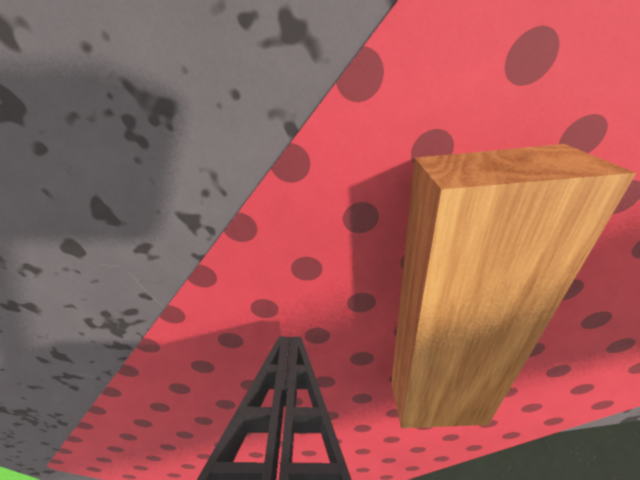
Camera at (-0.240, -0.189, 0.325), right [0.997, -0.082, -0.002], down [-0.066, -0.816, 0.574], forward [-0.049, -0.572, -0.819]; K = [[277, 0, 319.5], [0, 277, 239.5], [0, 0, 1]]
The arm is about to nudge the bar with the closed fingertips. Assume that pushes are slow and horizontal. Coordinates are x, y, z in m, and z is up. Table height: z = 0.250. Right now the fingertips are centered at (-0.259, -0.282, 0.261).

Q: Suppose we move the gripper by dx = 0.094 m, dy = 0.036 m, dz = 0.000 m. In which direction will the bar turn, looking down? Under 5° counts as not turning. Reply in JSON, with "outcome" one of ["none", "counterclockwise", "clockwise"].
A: {"outcome": "clockwise"}

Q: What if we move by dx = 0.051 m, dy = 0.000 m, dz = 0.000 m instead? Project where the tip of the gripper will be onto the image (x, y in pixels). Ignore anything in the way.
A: (425, 339)

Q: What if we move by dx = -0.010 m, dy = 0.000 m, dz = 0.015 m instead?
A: (259, 385)

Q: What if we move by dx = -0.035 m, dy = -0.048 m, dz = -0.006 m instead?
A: (237, 394)
